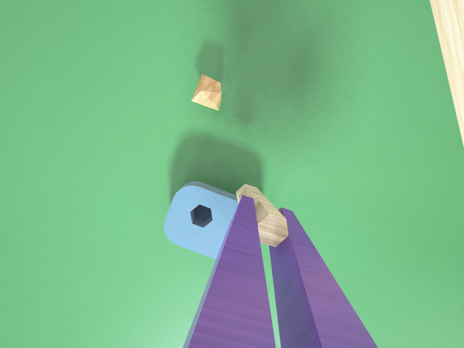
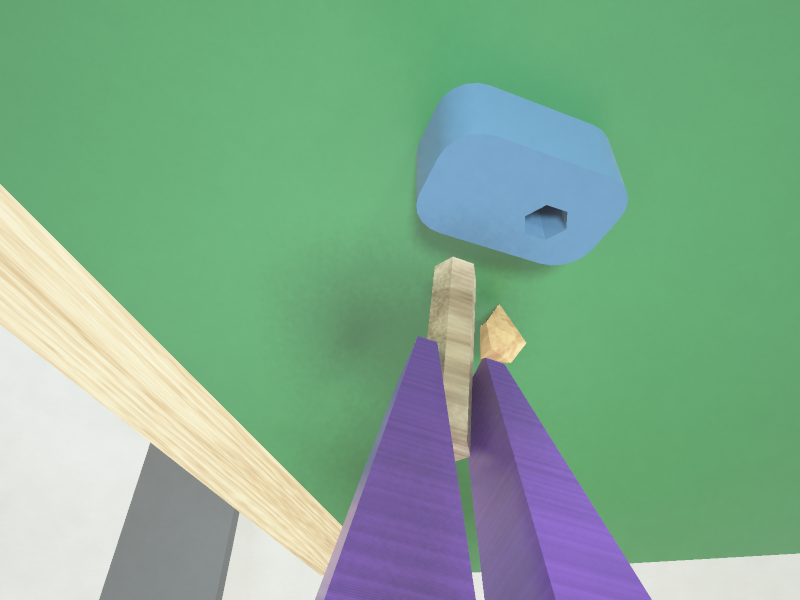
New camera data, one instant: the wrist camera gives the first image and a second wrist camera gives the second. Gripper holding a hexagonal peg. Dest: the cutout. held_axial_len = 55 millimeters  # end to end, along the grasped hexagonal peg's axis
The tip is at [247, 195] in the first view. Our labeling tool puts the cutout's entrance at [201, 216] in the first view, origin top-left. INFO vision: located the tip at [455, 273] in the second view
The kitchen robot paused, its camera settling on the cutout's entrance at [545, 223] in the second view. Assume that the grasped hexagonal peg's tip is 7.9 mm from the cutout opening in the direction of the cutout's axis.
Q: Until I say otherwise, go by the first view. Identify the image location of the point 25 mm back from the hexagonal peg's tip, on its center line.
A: [256, 208]
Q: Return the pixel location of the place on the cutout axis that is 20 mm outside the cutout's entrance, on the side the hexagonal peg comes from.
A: [198, 224]
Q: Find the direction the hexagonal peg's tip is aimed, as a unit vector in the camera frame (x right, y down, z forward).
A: [-0.11, -0.16, 0.98]
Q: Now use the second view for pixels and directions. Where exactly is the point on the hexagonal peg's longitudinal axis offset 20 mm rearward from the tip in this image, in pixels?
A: [451, 327]
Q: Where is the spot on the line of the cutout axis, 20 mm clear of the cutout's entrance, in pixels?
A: [557, 278]
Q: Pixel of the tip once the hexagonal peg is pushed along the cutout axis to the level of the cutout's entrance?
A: [454, 253]
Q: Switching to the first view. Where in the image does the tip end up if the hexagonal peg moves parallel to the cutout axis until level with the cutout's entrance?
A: [246, 193]
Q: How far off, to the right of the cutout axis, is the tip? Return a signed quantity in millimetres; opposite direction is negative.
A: 23.5
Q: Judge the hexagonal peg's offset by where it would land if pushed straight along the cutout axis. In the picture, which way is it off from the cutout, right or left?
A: right
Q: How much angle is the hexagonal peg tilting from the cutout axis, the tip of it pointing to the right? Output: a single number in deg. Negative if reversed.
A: -5.1
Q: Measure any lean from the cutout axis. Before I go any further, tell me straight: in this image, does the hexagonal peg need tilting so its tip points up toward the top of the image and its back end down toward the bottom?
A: No
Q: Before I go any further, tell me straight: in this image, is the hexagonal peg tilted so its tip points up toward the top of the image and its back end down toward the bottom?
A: Yes
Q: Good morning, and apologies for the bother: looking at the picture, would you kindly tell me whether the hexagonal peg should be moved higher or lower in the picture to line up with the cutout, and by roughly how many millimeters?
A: Lower, by 11.8 mm
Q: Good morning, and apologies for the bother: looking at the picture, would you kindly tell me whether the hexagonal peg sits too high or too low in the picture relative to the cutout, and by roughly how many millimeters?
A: Too high, by 11.8 mm
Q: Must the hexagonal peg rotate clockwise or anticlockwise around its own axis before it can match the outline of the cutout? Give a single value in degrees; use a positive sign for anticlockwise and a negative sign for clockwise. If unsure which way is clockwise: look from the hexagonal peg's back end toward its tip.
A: -1.9
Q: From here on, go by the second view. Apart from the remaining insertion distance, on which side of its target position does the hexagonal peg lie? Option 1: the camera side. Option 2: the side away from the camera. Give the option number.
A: 2
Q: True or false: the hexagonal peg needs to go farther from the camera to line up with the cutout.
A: False
